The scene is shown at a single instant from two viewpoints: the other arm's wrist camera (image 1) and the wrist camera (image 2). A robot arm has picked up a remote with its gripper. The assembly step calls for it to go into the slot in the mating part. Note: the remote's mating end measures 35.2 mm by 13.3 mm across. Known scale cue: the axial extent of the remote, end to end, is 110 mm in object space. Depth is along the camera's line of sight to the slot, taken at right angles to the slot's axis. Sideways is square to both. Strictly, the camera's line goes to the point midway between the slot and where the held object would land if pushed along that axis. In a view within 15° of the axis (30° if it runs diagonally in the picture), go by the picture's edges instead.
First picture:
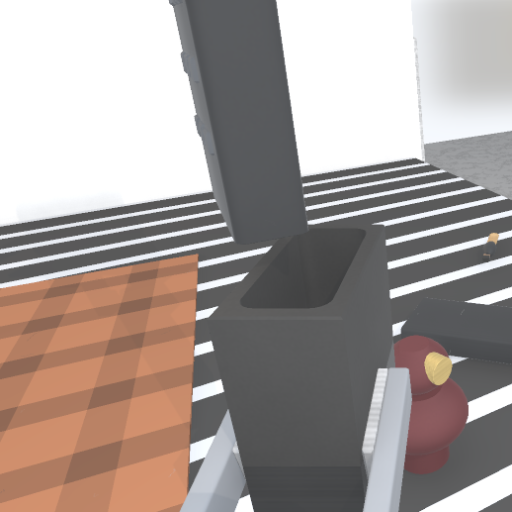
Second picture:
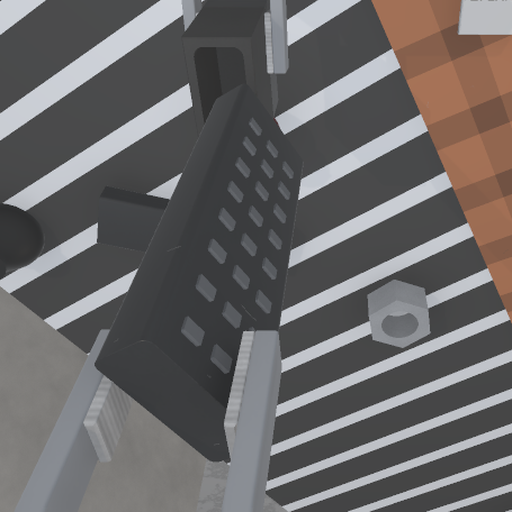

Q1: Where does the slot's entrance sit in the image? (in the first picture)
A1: [312, 261]

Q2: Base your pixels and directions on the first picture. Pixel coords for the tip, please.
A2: [257, 212]

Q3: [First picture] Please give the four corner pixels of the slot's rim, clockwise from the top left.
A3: [300, 228], [369, 228], [328, 308], [232, 308]

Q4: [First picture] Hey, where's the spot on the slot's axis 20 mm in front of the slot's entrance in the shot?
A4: [298, 164]

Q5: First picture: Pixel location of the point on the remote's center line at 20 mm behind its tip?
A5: [239, 114]

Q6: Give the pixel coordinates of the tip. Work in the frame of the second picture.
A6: [260, 133]

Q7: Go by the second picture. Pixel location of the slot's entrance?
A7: [224, 101]

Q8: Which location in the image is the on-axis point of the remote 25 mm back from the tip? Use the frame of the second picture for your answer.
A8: [249, 171]

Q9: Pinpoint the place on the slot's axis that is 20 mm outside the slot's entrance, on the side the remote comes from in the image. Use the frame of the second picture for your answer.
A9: [212, 128]

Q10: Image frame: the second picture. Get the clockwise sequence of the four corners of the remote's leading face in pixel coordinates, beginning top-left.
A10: [212, 100], [245, 81], [305, 163], [274, 180]

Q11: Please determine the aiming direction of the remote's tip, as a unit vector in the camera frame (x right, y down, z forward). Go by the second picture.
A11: [0.01, -0.57, 0.82]

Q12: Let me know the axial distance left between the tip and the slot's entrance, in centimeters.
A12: 0.78 cm

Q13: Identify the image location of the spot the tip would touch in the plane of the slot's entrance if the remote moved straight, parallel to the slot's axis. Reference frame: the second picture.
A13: [263, 122]

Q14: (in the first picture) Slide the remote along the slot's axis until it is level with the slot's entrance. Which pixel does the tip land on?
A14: [263, 246]

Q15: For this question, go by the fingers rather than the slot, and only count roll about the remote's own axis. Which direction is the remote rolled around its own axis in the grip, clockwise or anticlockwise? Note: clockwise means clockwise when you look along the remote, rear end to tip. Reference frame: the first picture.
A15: Anticlockwise

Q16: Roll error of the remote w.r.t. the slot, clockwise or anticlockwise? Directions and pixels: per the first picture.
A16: Anticlockwise

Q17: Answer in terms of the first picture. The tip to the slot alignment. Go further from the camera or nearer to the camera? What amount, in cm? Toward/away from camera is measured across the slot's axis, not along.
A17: Nearer, 1.20 cm

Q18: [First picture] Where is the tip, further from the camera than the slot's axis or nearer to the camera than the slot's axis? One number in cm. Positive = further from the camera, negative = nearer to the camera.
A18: 1.20

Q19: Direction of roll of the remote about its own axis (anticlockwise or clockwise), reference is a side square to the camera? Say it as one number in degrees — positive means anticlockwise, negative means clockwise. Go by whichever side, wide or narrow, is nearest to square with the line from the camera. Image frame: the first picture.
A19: 7
